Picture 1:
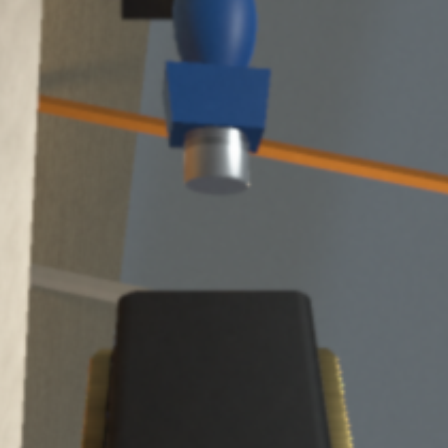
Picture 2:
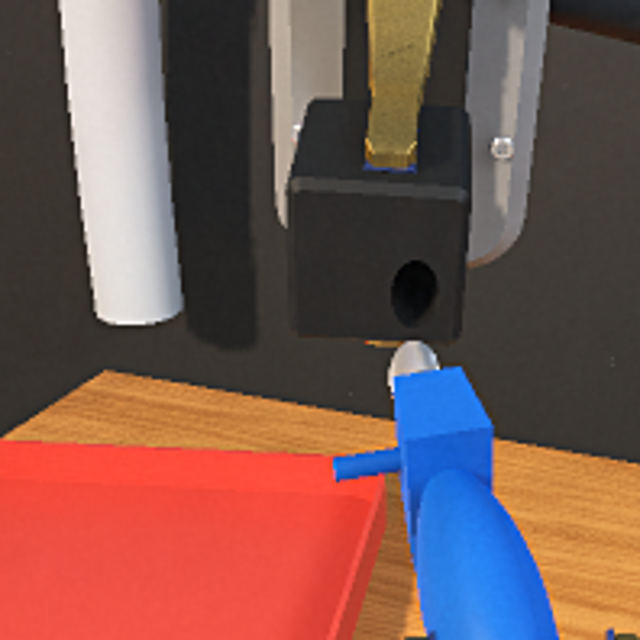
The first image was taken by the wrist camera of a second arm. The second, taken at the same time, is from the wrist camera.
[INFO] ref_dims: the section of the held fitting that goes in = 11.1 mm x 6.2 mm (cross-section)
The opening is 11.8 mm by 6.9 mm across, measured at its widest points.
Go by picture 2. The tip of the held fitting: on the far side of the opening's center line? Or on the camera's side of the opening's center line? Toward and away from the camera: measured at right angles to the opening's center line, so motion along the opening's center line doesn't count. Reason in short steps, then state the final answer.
Picture 2: leading end at (413, 375), opening at (414, 295)
Picture 1: leading end at (216, 185), opening at (186, 314)
Let g be the gap along the axis, d the offset away from picture 2's camera, and s the offset to the right in picture 2
s ≈ 0.5 mm
In picture 2 it looks 9.9 mm out along the axis: 0.56 g + 0.83 d = 9.9
In picture 1 it looks 21.1 mm out along the axis: 0.82 g + 0.57 s = 21.1
Solving: g = 25.4 mm, d = -5.2 mm
Answer: camera's side
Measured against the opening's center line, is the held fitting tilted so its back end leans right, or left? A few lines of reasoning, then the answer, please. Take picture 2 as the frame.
Leading end at (413, 375)
30 mm back along its center line: (466, 549)
If it were straight, that would be at (403, 554)
The difference has a component of 62.9 px right
At about 9.79 px/mm, that's 62.9 / 9.79 = 6.4 mm
Its back end leans asin(6.4 / 30) = 12° that way, so its leading end points left
Answer: right
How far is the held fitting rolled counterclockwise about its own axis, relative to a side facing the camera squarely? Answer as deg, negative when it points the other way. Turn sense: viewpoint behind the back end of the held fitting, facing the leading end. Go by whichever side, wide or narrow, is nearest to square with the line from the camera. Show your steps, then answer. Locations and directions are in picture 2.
Across its leading end, its midline runs from (390, 378) to (437, 371)
Square to the camera, that would run from (391, 382) to (436, 368)
So it's rolled about 10° clockwise
Answer: -10
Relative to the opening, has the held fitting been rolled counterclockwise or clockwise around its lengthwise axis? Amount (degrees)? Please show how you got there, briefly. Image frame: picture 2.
Across its leading end, its midline runs from (390, 378) to (437, 371)
Matched to the opening, that would run from (390, 376) to (437, 373)
So it's rolled about 5° counterclockwise
Answer: counterclockwise, 5°
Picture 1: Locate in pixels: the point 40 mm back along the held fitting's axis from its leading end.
(214, 12)
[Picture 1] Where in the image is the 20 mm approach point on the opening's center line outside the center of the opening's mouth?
(186, 211)
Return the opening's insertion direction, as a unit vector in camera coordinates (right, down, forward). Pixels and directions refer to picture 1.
[0.03, 0.70, -0.71]
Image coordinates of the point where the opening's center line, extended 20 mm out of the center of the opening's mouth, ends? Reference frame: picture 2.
(409, 380)
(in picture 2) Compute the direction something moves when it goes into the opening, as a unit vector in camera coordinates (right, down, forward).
[-0.02, -0.60, 0.80]
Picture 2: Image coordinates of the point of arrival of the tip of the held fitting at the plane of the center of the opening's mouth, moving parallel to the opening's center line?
(420, 265)
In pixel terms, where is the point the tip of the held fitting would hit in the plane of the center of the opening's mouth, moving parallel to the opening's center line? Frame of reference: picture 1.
(222, 312)
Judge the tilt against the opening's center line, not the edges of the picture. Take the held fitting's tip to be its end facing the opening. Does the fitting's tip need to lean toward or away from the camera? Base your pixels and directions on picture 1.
It needs to lean toward the camera.
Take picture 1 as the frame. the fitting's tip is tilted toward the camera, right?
no
